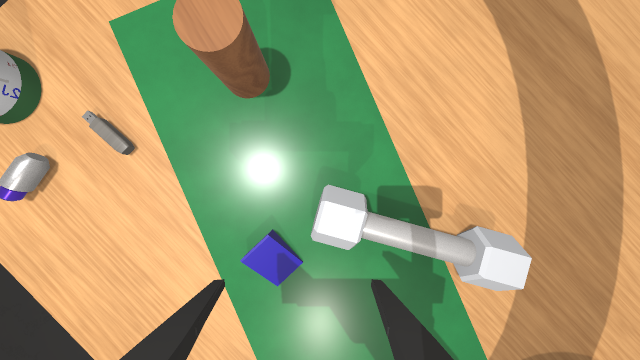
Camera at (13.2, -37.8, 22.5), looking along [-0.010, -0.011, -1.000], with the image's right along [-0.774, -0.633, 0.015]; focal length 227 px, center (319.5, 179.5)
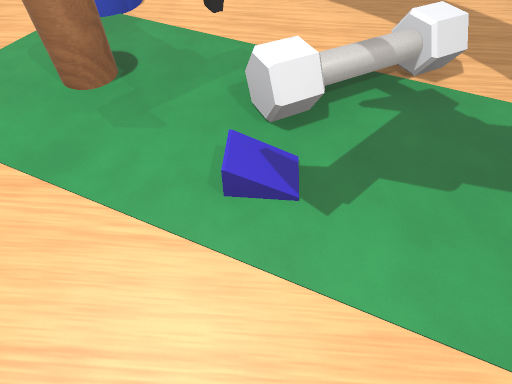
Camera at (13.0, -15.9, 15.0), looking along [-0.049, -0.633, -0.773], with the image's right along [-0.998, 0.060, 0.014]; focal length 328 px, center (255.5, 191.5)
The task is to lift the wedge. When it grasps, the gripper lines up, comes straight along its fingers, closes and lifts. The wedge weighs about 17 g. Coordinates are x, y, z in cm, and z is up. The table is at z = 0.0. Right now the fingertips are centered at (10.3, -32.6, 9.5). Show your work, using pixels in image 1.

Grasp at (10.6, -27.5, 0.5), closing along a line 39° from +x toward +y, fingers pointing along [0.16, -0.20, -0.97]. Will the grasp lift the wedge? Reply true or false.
Open fingertips: (226, 279) and (313, 279)
Their height above the table: 0.5 cm
Way in: clear.
The fingers overlap it by 0.4 cm from their tips.
They meet a corner or a slope.
That's too steep for friction to hold.
Answer: false
